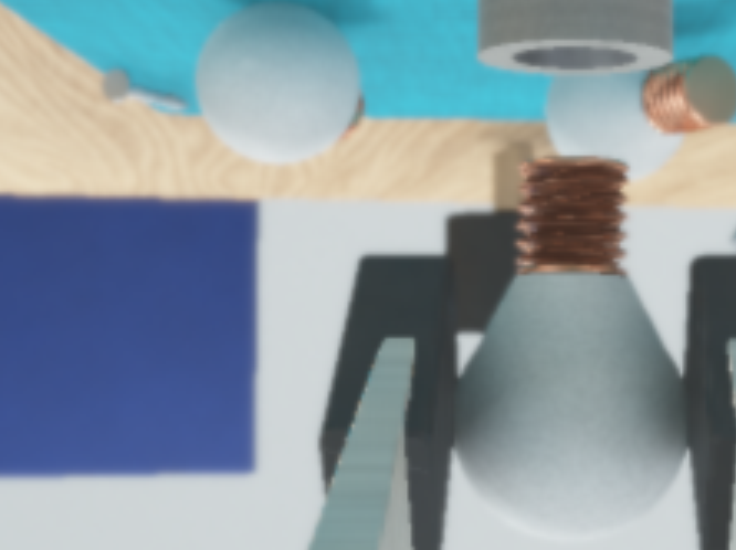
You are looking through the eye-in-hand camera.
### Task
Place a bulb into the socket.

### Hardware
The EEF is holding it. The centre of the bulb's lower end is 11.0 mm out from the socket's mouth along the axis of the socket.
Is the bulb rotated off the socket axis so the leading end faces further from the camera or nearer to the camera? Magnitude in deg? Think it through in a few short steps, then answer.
If it were straight, the bulb would be seen about 84° from end-on
It's seen about 81° from end-on
Its back end leans 84 - 81 = 3° nearer to the camera, so its leading end points further from the camera
Answer: further, 3°
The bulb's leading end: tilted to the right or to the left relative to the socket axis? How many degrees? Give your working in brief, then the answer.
Leading end at (574, 163)
30 mm back along its center line: (570, 451)
If it were straight, that would be at (573, 450)
The difference has a component of 2.7 px to the left
At about 9.66 px/mm, that's 2.7 / 9.66 = 0.3 mm
Its back end leans asin(0.3 / 30) = 1° that way, so its leading end points to the right
Answer: right, 1°
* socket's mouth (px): (574, 58)
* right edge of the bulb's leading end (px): (629, 164)
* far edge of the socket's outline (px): (574, 69)
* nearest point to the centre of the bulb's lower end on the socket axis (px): (574, 163)
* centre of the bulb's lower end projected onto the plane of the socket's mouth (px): (575, 58)
